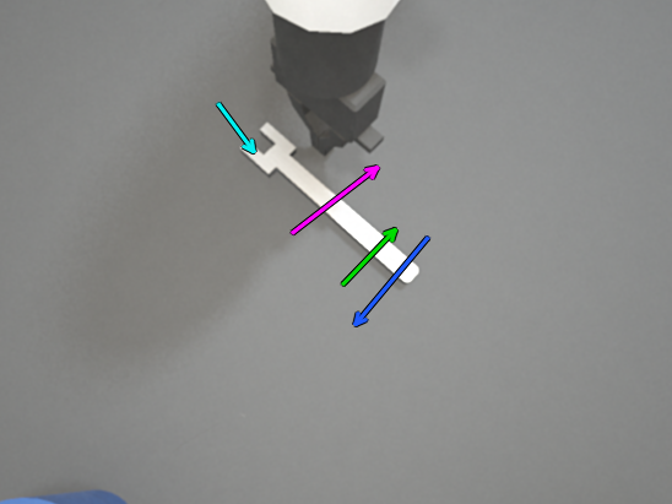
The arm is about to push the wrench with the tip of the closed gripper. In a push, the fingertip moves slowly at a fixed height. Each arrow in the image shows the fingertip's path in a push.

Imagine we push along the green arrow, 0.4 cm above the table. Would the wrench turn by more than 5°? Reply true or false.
true
